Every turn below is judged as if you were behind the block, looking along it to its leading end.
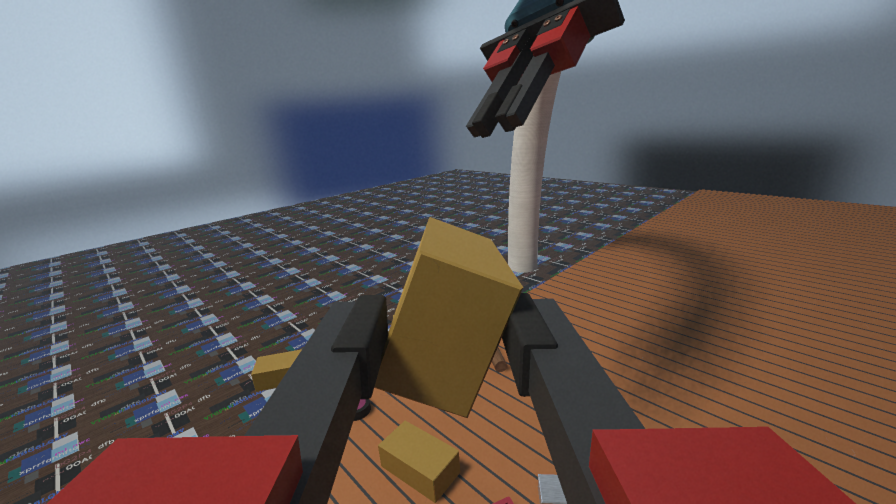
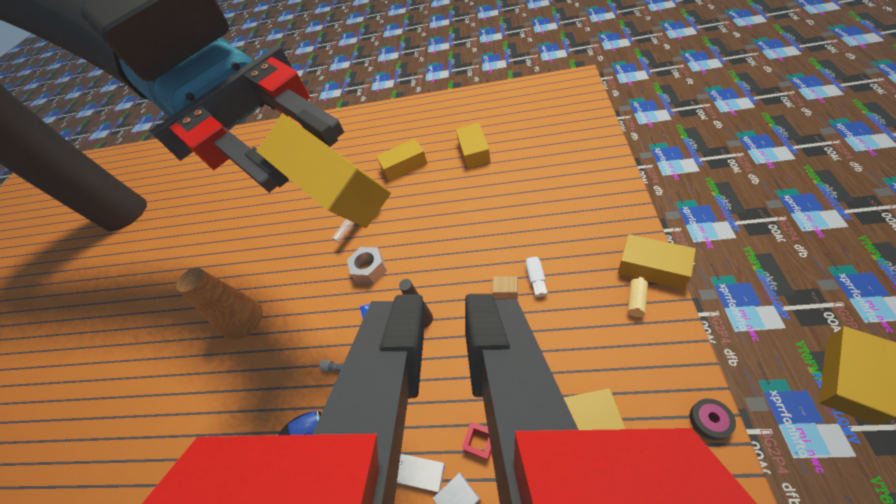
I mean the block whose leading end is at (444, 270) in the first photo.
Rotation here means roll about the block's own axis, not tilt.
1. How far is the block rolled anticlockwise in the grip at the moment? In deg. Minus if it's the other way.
-21
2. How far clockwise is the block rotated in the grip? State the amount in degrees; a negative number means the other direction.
21
